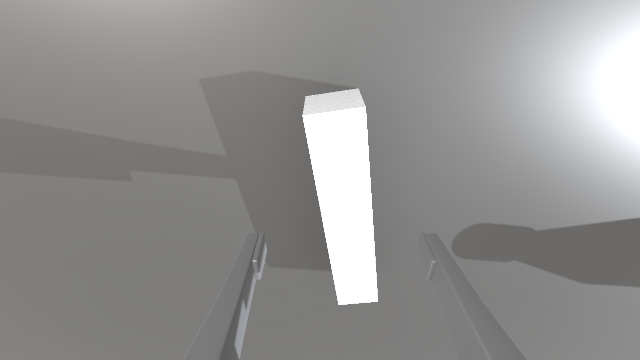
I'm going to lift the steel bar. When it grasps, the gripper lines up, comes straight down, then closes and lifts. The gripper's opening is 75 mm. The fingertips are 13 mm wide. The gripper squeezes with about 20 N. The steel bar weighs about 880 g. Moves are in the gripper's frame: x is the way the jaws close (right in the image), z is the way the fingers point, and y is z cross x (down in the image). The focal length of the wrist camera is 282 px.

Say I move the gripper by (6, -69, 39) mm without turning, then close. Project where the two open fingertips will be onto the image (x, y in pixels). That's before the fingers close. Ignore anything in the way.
(276, 78) and (433, 78)

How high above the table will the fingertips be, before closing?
8 mm

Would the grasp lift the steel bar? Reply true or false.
false
